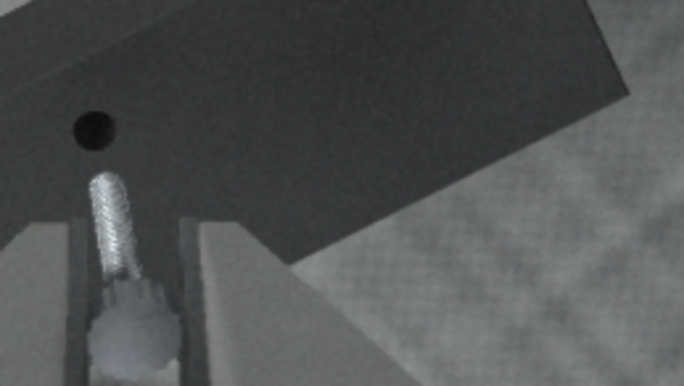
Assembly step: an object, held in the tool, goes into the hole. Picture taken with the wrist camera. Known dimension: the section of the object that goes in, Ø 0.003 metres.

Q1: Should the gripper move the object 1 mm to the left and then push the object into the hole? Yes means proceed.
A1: No. Swing the object's rear end 3° to the left and 7° nearer to the camera, pivoting on its tip. Then make that move, and push it straight in.
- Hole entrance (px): (94, 131)
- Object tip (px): (106, 186)
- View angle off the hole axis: 25°
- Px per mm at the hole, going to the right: 10.8
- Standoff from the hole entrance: 10 mm
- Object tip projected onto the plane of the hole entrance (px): (101, 133)
